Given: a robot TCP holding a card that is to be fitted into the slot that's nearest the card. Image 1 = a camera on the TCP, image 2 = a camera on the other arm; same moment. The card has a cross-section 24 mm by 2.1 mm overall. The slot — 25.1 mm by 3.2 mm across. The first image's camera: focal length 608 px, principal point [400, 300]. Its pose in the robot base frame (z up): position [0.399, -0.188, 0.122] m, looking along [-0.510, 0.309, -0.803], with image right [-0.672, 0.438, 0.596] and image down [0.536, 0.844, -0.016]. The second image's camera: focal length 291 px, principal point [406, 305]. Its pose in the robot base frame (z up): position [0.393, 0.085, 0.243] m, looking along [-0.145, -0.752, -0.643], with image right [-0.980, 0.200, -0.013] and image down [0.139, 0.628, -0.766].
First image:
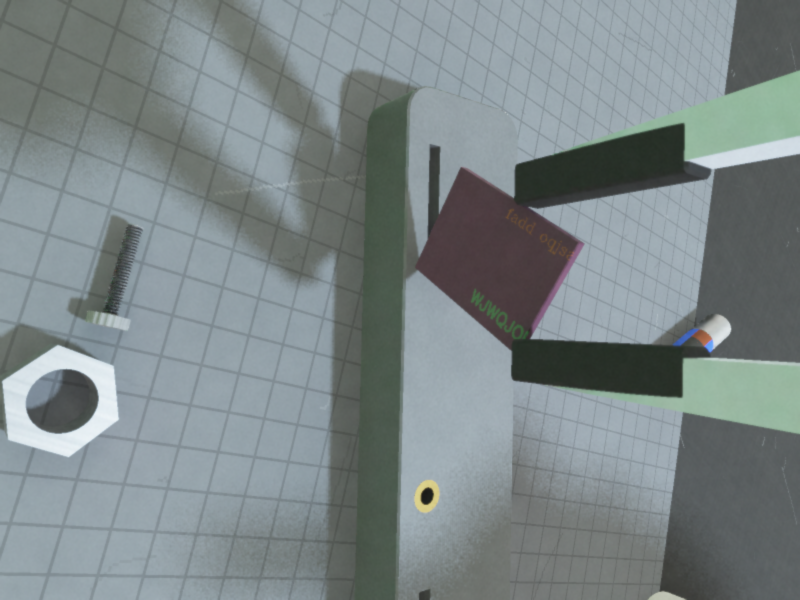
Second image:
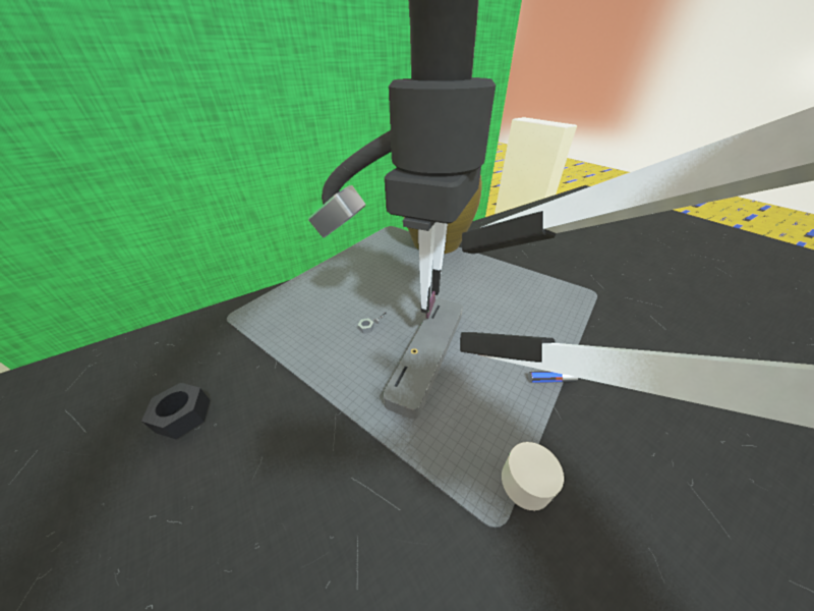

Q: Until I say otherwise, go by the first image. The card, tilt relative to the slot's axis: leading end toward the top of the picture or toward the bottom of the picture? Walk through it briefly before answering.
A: Leading end at [439, 218]
30 mm back along its center line: [541, 295]
If it were straight, that would be at [552, 197]
The difference has a component of 95.4 px toward the bottom of the picture
At about 5.59 px/mm, that's 95.4 / 5.59 = 17.1 mm
Its rear end leans asin(17.1 / 30) = 35° that way, so its leading end points toward the top of the picture
So: Up
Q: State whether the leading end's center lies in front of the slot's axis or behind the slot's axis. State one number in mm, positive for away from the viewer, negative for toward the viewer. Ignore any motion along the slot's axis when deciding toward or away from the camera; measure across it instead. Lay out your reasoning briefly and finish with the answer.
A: The first image: leading end at [439, 218], slot at [433, 199]
The second image: leading end at [431, 309], slot at [435, 311]
Let g be the gap along the axis, d the offset away from the first image's camera, and s the offset downward in the first image
s ≈ 4.3 mm
In the first image it looks 0.4 mm out along the axis: 0.66 g + 0.76 d - 0.02 s = 0.4
In the second image it looks -5.3 mm across the axis (right is positive): 1.0 d = -5.3
Solving: g = 6.8 mm, d = -5.3 mm
So: -5.3
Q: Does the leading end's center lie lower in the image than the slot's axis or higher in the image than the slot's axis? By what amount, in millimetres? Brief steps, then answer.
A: Leading end at [439, 218], slot at [433, 199]
Gap along the axis ≈ 6.8 mm
Pushed straight in, it lands at [419, 222]
Its miss has a component of 19.4 px toward the bottom of the picture
Scale that way ≈ 4.51 px/mm
Offset = 19.4 / 4.51 = 4.3 mm
So: Lower, 4.3 mm
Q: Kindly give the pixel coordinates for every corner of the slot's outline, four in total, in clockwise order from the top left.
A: [429, 143], [440, 146], [437, 255], [427, 254]
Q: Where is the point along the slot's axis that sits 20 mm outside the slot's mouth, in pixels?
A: [498, 185]
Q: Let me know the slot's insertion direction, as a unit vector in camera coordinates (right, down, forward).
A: [-0.60, 0.02, 0.80]
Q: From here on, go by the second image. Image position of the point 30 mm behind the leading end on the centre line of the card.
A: [430, 302]
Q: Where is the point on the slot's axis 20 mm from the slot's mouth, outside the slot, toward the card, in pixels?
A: [436, 298]
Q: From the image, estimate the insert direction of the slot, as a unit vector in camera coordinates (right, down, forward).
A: [0.01, 0.77, 0.64]
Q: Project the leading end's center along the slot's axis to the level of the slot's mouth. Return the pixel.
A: [430, 313]
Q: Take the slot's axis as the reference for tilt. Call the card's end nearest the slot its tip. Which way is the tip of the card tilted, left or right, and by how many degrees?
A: Right, 2 degrees
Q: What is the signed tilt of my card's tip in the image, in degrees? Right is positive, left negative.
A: 2°
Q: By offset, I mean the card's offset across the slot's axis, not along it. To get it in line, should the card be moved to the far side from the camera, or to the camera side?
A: To the far side from the camera, 4.2 mm.
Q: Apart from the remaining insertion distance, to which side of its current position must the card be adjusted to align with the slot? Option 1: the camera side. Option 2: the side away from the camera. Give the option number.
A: 2
